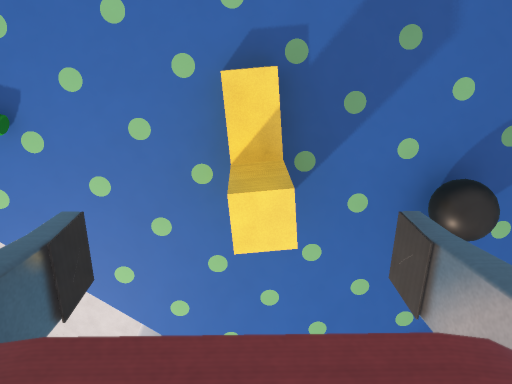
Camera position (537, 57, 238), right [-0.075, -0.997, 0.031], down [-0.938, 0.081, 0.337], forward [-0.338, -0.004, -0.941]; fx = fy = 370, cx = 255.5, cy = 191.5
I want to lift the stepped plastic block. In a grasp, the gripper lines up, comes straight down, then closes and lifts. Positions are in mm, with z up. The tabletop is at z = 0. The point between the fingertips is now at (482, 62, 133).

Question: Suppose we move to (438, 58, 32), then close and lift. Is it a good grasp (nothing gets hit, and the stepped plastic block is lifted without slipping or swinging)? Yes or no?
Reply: Yes

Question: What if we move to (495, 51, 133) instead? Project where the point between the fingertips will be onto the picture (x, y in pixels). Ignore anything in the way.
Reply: (274, 204)

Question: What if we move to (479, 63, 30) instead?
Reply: (242, 166)

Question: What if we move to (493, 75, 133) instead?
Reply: (197, 218)

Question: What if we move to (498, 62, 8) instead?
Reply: (241, 126)
